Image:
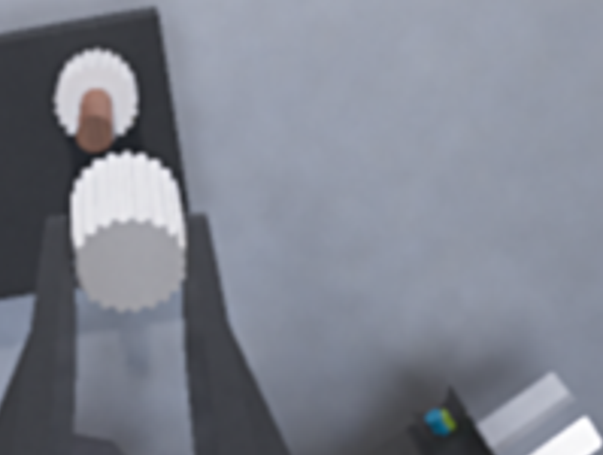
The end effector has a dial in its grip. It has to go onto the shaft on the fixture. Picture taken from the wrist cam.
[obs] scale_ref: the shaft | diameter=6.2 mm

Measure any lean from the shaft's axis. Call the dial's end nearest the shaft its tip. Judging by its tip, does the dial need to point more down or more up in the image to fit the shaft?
down
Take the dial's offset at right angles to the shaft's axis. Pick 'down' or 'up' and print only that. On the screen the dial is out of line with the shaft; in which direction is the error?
down
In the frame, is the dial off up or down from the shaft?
down
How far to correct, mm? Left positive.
4 mm
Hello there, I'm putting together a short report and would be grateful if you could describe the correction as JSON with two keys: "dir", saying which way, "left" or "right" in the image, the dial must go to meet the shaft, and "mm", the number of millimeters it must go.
{"dir": "left", "mm": 4}
